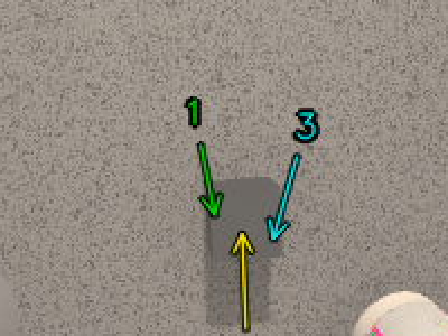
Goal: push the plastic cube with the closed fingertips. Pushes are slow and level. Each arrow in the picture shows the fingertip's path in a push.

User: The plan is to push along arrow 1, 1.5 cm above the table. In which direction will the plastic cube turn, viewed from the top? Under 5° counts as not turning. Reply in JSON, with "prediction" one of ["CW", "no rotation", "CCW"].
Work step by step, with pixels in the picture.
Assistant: The push goes from (200, 144) to (214, 214).
In the picture, it goes mostly down.
The center of mass is at (242, 217).
The push's line passes left of the center of mass.
Pushing down, left of the center of mass, turns it counterclockwise.
Answer: {"prediction": "CCW"}
